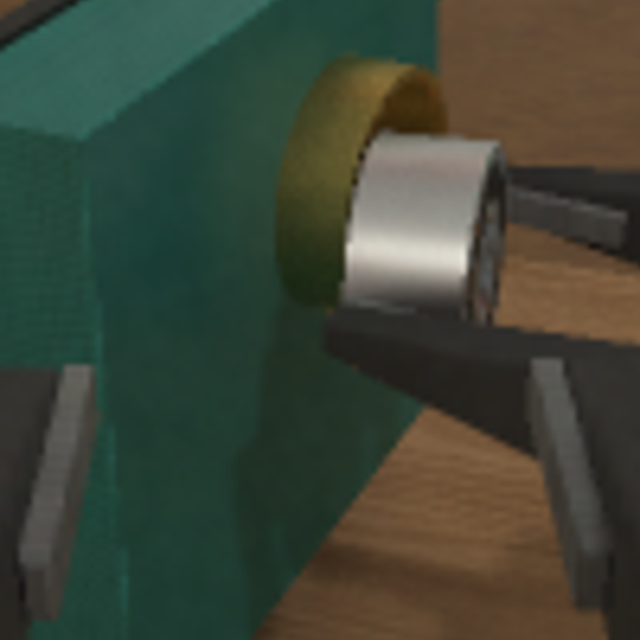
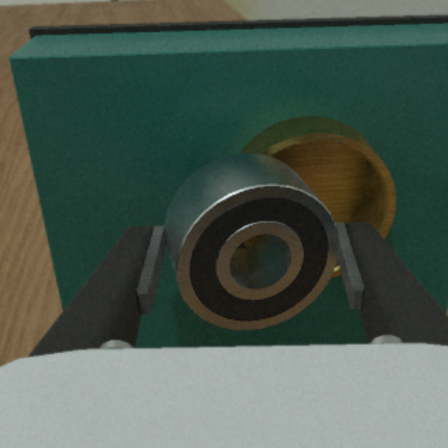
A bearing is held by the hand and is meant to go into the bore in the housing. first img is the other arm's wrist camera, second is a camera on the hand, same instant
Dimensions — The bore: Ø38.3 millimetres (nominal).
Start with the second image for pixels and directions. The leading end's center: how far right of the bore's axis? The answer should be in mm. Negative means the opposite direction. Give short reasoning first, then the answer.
Leading end at (240, 224), bore at (313, 212)
Gap along the axis ≈ 3.7 mm
Pushed straight in, it lands at (239, 217)
Its miss has a component of 72.7 px left
Scale that way ≈ 3.91 px/mm
Offset = 72.7 / 3.91 = 18.6 mm
=> -18.6
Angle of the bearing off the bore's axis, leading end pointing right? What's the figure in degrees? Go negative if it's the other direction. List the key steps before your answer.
Leading end at (240, 224)
10 mm back along its center line: (251, 244)
If it were straight, that would be at (243, 245)
The difference has a component of 7.8 px right
At about 4.27 px/mm, that's 7.8 / 4.27 = 1.8 mm
Its rear end leans asin(1.8 / 10) = 10° that way, so its leading end points left
=> -10
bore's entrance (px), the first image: (400, 195)
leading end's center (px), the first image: (373, 251)
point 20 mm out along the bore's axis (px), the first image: (513, 218)
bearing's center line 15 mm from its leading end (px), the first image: (467, 261)
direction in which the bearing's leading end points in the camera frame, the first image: [-0.97, -0.11, 0.24]
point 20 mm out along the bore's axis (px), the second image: (329, 254)
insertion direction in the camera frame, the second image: [-0.09, -0.47, 0.88]
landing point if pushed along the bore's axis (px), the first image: (351, 247)
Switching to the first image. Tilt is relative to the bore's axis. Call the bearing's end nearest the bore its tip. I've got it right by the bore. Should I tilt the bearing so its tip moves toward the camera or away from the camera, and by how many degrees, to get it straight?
Tip away from the camera, 9°
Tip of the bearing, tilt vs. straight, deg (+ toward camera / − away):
9°
